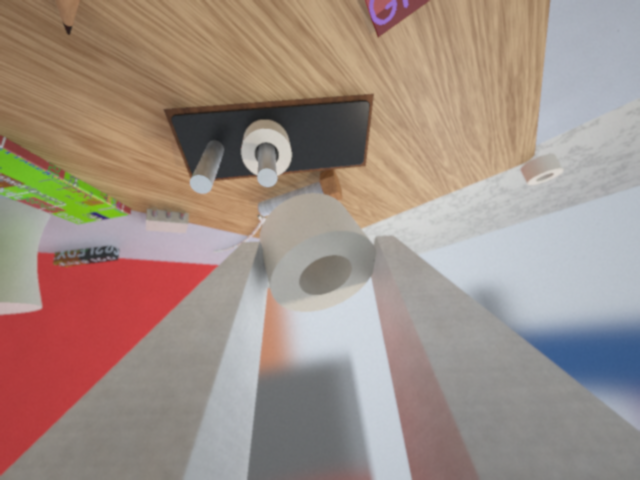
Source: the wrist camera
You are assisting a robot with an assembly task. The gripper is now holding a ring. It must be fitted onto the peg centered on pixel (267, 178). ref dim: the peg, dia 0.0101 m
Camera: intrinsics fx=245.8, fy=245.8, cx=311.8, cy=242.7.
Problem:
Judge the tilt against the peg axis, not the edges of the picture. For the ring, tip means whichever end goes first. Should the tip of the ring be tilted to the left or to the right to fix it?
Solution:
The tip should be tilted to the right.

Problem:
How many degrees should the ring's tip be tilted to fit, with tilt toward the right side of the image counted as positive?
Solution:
9.1°

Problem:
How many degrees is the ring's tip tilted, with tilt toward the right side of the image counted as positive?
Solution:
-9.1°

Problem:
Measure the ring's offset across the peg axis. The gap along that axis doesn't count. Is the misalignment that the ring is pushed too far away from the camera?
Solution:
No

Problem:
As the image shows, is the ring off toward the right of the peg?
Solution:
Yes

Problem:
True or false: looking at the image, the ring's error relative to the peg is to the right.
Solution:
True

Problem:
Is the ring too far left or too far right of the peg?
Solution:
right
